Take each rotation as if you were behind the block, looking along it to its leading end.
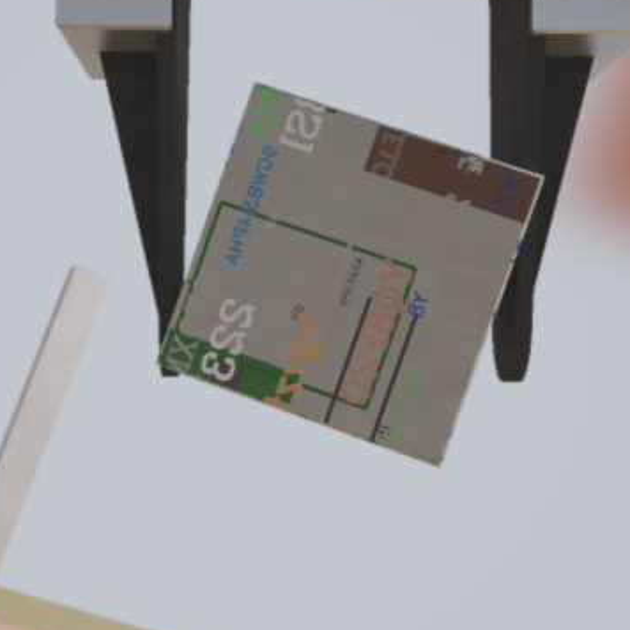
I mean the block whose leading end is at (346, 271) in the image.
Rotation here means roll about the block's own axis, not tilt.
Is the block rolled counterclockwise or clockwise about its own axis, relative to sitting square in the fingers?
Counterclockwise
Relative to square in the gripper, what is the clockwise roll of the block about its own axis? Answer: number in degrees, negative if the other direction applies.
-18.8
